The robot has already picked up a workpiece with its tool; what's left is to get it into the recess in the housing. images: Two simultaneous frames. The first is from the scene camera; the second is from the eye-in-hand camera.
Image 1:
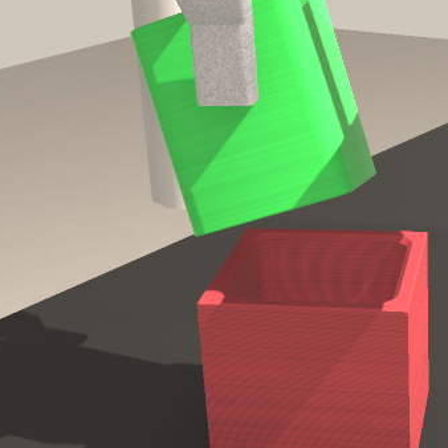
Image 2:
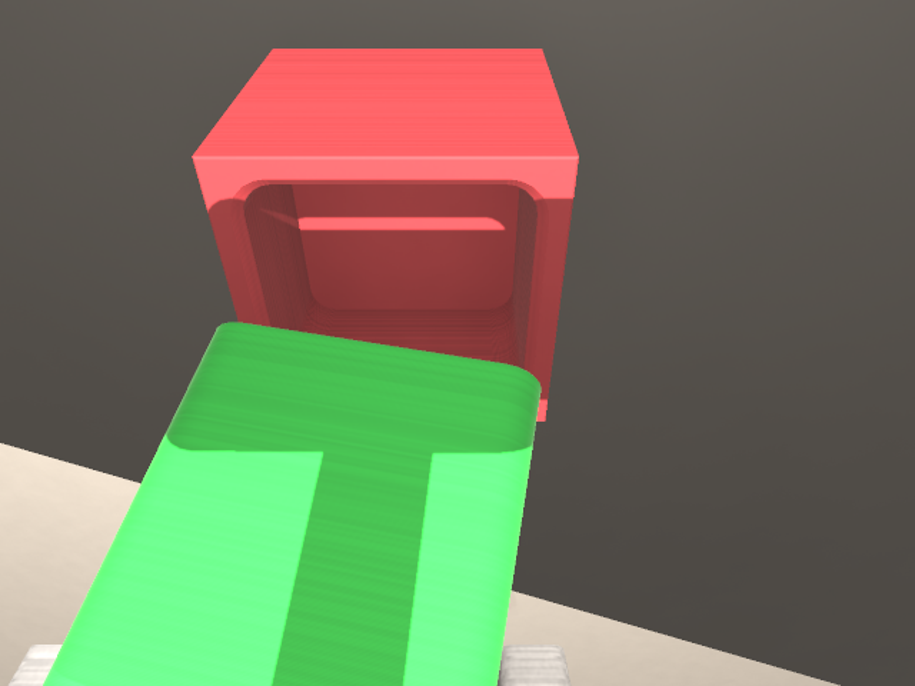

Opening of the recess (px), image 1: [318, 264]
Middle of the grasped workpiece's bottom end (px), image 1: [289, 204]
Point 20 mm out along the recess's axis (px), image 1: [316, 209]
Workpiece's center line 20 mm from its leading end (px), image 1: [271, 146]
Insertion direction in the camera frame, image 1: [0.06, 0.93, 0.36]
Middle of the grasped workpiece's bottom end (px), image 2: [390, 419]
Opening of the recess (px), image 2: [397, 311]
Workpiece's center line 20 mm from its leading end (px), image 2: [361, 521]
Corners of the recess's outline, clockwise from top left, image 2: [234, 189], [541, 189], [521, 405], [286, 405]
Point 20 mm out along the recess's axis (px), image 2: [389, 377]
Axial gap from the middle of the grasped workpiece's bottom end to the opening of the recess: 22 mm
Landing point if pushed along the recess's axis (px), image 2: [398, 345]
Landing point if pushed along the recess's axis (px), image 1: [292, 263]
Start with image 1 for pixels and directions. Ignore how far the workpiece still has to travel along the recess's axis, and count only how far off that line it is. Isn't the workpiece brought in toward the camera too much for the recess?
No
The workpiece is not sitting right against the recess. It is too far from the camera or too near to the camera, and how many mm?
Too far from the camera, by 2 mm.
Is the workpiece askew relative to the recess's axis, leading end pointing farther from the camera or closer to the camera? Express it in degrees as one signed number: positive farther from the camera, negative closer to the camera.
-15
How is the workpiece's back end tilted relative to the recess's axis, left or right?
Left
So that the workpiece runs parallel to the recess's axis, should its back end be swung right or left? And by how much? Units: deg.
14 deg right
